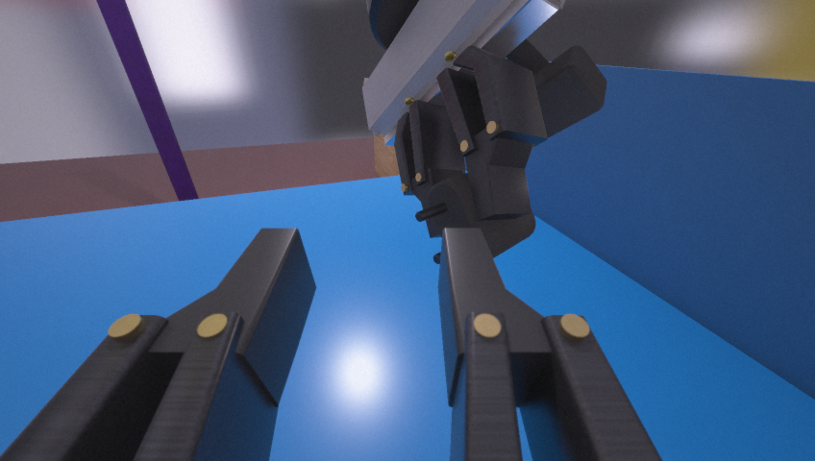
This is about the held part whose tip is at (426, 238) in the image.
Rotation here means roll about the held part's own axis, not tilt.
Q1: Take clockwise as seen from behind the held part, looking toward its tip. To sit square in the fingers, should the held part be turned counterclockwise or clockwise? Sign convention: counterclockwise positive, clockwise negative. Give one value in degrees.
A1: 0
